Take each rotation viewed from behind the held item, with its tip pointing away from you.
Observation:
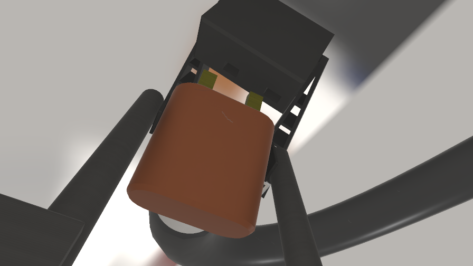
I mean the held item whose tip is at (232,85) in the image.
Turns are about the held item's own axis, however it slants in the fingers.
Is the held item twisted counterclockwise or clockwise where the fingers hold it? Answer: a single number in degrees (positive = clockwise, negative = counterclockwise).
-1.3
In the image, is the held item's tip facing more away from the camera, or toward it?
Away
